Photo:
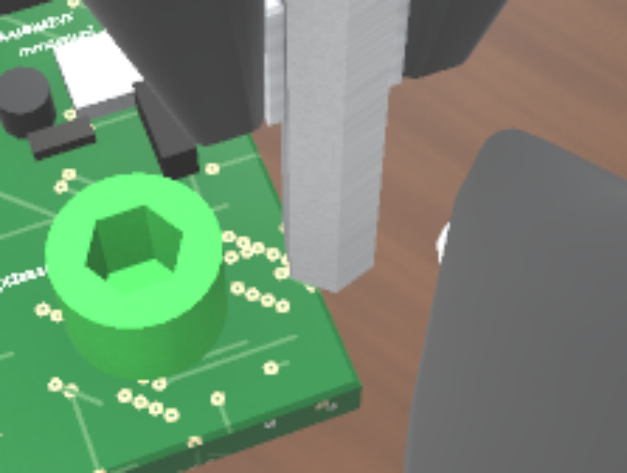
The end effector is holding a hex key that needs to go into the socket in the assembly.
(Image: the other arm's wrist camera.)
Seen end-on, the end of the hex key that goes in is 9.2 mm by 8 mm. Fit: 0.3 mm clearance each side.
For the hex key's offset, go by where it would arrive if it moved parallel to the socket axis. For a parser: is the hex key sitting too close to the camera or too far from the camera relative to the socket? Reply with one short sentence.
It is too close to the camera.

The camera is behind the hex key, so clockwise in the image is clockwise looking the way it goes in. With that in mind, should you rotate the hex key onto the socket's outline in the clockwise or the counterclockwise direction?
Rotate it in the clockwise direction.

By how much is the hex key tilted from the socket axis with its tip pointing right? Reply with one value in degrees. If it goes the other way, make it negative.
+0.2

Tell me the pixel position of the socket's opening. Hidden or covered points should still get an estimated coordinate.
(134, 248)

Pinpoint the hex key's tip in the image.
(328, 253)

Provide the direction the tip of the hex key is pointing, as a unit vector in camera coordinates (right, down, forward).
[-0.01, 0.44, 0.90]

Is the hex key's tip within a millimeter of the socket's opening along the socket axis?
yes

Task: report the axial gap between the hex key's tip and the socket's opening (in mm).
0.2

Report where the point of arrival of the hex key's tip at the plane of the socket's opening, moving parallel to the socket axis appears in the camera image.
(328, 254)

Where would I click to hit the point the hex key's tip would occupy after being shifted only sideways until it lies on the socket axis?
(134, 247)
